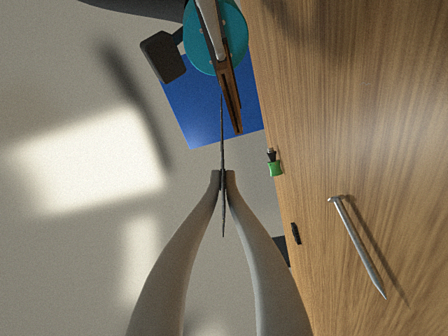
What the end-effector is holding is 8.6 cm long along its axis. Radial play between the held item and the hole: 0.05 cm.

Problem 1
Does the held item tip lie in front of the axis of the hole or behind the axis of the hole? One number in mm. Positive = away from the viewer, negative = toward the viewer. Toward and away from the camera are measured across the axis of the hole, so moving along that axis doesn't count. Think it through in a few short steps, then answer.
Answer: Tip at [221, 122], hole at [232, 107]
Gap along the axis ≈ 0.7 mm
Pushed straight in, it lands at [221, 122]
Its miss has a component of 13.8 px away from the viewer
Scale that way ≈ 0.99 px/mm
Offset = 13.8 / 0.99 = 13.9 mm
So: 13.9

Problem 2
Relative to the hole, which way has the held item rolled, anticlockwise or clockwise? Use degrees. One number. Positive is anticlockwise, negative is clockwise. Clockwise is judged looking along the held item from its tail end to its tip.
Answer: -16

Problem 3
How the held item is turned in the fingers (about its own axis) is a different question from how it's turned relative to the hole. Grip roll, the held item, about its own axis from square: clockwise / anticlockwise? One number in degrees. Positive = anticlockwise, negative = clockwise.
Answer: 0

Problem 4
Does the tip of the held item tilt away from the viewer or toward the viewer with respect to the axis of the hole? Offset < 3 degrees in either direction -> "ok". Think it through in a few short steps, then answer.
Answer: Tip at [221, 122]
50 mm back along its center line: [222, 173]
If it were straight, that would be at [222, 173]
The difference has a component of 0.0 px toward the viewer
At about 0.78 px/mm, that's 0.0 / 0.78 = 0.0 mm
Its tail end leans asin(0.0 / 50) = 0° that way
So: ok

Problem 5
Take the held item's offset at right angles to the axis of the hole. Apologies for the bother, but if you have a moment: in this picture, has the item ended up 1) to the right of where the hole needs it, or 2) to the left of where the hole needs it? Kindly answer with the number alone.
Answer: 2
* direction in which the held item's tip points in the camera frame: [-0.03, -0.83, 0.56]
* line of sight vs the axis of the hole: 38 degrees
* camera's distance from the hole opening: 14.7 cm
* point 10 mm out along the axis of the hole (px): [232, 116]
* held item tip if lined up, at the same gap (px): [232, 108]
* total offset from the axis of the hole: 16.9 mm
